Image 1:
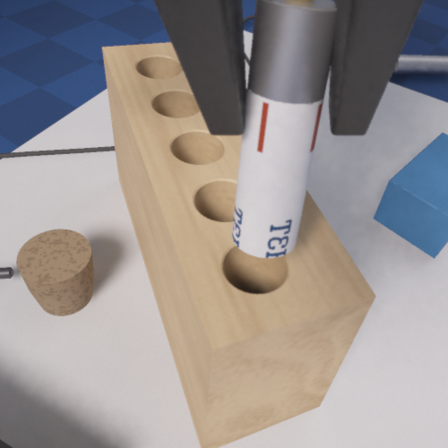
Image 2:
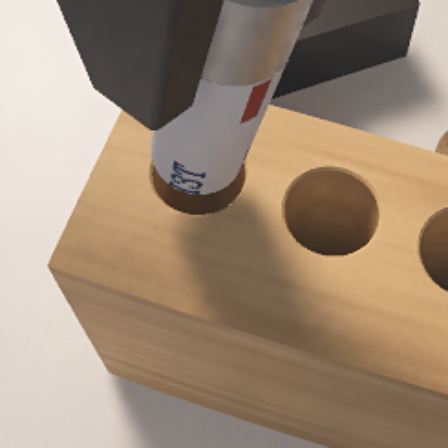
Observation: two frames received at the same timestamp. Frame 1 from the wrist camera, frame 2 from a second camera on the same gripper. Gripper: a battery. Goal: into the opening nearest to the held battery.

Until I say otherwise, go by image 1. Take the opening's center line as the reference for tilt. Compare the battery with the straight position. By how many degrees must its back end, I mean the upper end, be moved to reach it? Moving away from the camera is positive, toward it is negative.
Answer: -12°
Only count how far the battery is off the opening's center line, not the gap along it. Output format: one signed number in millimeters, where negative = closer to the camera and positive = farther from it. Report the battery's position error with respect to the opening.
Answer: 1
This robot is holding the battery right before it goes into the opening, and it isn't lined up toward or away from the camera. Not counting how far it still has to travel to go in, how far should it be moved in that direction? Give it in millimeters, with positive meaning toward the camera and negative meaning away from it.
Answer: +1 mm
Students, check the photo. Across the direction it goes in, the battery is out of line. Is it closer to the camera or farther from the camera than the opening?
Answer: Farther
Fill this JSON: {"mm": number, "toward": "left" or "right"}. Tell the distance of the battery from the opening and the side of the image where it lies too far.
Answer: {"mm": 1, "toward": "right"}
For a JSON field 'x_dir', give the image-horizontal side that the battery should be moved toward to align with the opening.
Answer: left
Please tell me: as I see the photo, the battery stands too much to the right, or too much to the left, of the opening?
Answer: Too much to the right
